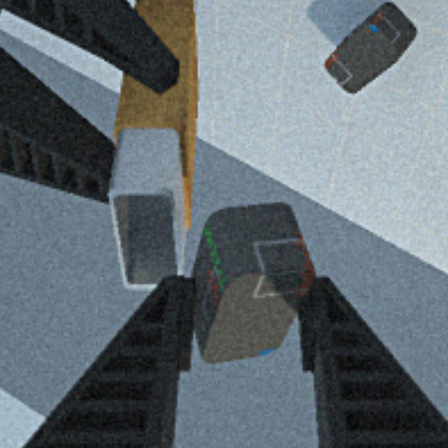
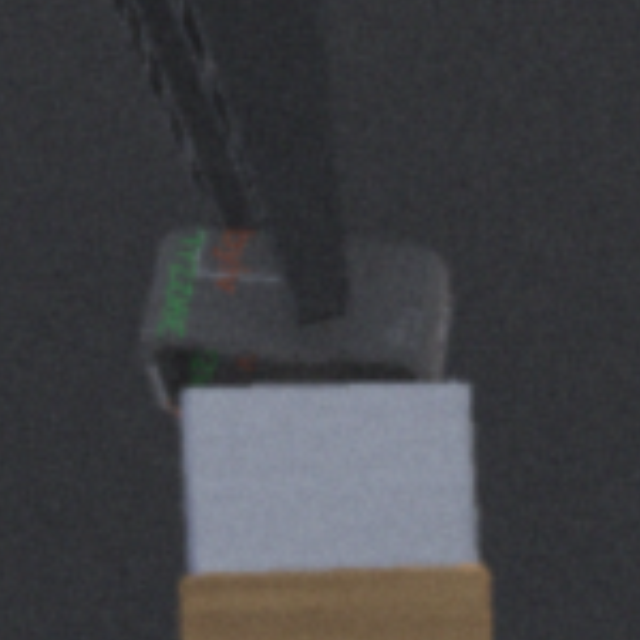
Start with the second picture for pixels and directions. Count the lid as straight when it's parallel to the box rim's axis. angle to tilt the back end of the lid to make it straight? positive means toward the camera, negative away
+17°
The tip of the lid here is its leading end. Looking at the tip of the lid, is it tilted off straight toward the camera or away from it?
Toward
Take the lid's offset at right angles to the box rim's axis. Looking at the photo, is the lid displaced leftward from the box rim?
Yes
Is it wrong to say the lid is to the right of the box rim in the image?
Yes
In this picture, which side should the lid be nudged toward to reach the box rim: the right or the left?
It should be nudged toward the right.
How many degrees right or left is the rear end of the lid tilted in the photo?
11° right.
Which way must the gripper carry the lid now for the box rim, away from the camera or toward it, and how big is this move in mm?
Toward the camera, 17.2 mm.
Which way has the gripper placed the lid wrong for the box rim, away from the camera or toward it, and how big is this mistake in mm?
Away from the camera, 17.2 mm.
